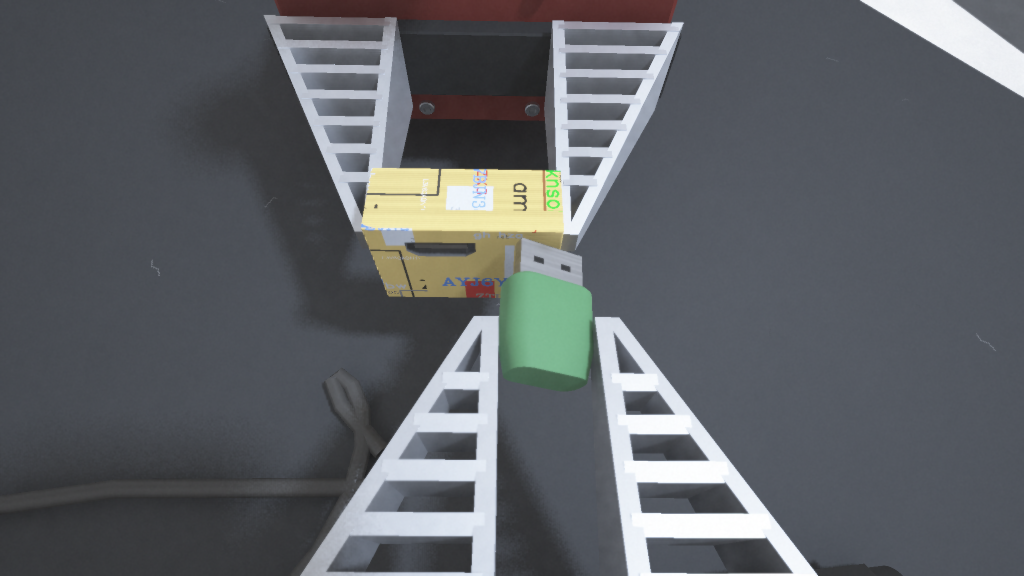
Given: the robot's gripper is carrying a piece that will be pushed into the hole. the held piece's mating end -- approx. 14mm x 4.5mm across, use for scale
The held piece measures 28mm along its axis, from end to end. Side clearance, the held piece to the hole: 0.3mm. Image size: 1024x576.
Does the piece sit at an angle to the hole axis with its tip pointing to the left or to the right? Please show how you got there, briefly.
Tip at x=547, y=251
20 mm back along its center line: x=545, y=340
If it were straight, that would be at x=550, y=340
The difference has a component of 4.6 px to the left
At about 5.3 px/mm, that's 4.6 / 5.3 = 0.9 mm
Its rear end leans asin(0.9 / 20) = 3° that way, so its tip points to the right
Final answer: right
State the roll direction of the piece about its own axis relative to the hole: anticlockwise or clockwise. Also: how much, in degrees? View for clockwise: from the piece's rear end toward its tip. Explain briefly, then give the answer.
Across its tip, its midline runs from x=516, y=242 to x=576, y=260
Matched to the hole, that would run from x=513, y=250 to x=580, y=253
So it's rolled about 25° clockwise
Final answer: 25° clockwise
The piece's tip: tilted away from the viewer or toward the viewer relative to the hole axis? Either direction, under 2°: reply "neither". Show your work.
If it were straight, the piece would be seen about 56° from end-on
It's seen about 56° from end-on
Its rear end leans 56 - 56 = 0°
Final answer: neither
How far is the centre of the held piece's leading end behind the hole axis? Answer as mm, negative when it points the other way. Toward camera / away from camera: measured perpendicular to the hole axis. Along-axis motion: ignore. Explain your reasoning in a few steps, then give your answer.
Tip at x=547, y=251, hole at x=441, y=249
Gap along the axis ≈ 1.5 mm
Pushed straight in, it lands at x=546, y=245
Its miss has a component of 6.7 px toward the viewer
Scale that way ≈ 2.69 px/mm
Offset = 6.7 / 2.69 = 2.5 mm
Final answer: -2.5
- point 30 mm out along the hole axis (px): x=429, y=386
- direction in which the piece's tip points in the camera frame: [0.05, -0.88, 0.48]
